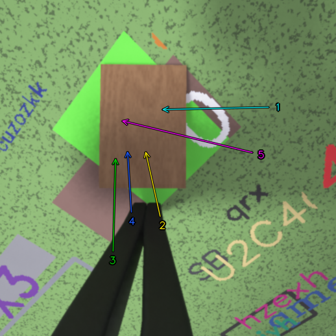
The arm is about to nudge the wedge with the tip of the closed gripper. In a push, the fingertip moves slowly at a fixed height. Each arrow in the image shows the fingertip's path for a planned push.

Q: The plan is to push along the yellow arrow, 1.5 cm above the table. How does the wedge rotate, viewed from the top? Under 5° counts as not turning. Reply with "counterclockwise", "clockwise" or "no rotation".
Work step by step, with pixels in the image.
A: The push goes from [160, 216] to [145, 152].
In the image, it goes mostly up.
The center of mass is at [144, 138]. Projected to the push's height, it's at [143, 142].
The push's line passes through the center of mass.
Pushing up, through the center of mass, slides it with almost no turn.
Answer: no rotation
